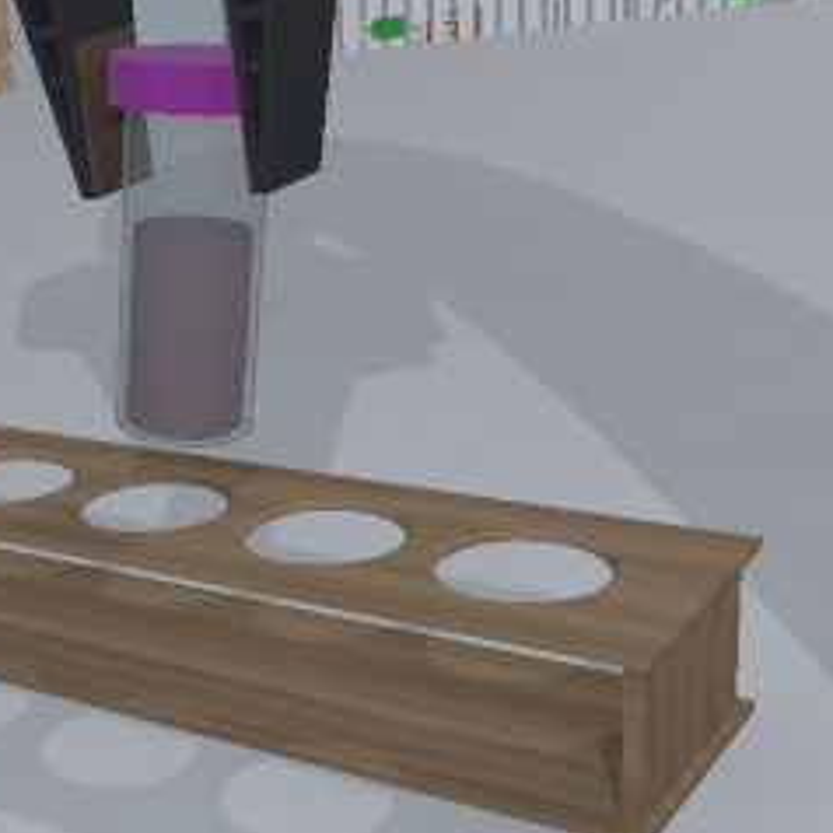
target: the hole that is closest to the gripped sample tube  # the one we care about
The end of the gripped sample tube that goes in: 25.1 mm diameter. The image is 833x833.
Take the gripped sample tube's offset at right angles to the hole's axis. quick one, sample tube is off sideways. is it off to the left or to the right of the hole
to the right

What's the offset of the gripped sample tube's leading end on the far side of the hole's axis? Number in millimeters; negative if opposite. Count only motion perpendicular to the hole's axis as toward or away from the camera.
-4.4

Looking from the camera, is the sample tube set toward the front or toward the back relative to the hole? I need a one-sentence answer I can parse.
It is set toward the front.
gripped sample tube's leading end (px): (183, 427)
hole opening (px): (153, 501)
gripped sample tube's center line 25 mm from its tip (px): (190, 294)
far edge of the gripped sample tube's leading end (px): (181, 408)
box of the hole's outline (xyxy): [79, 475, 227, 529]
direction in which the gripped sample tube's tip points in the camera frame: [0.00, 0.94, 0.35]
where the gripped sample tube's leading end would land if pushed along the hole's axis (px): (189, 507)
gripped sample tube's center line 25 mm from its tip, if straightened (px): (174, 295)
